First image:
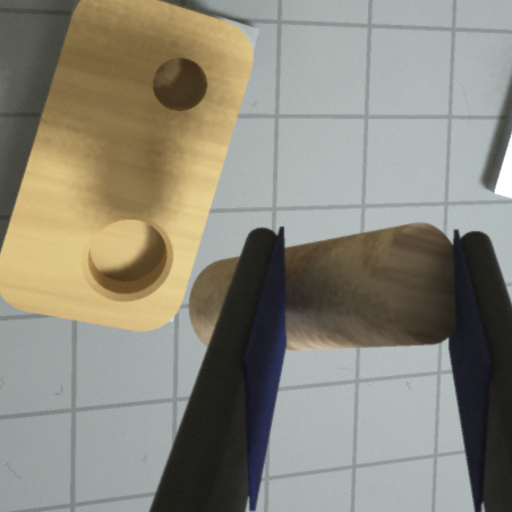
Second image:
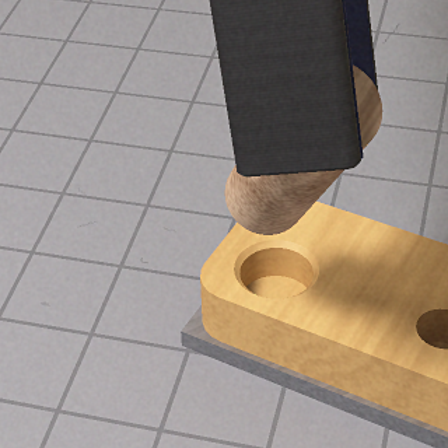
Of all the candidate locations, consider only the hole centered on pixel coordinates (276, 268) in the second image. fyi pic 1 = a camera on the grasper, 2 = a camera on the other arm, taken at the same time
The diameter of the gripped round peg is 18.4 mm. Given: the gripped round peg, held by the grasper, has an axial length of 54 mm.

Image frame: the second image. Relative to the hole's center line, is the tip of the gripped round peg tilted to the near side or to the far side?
far side
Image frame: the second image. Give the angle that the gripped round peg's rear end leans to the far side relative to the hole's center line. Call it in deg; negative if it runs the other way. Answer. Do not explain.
-31.8
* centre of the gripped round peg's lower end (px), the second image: [265, 195]
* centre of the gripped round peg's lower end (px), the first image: [228, 305]
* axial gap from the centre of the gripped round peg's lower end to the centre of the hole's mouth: 41 mm
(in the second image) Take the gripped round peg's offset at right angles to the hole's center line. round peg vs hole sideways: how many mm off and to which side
3 mm, left
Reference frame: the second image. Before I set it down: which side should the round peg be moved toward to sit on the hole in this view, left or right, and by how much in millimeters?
Right, 3 millimeters
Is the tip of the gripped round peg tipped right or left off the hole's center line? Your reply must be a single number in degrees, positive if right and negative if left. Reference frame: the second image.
-13.1
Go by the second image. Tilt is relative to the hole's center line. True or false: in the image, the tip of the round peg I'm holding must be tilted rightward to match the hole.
True
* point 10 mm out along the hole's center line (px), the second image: [276, 239]
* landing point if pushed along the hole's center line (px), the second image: [265, 323]
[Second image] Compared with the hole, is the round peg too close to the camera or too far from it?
Too close
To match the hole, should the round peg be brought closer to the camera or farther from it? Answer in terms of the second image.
Farther
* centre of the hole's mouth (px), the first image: [128, 258]
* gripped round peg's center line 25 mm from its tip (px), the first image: [307, 296]
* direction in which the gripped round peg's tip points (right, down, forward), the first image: [-0.69, 0.26, 0.68]
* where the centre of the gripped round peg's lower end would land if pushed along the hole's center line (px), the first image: [208, 250]
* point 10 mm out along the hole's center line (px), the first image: [127, 270]
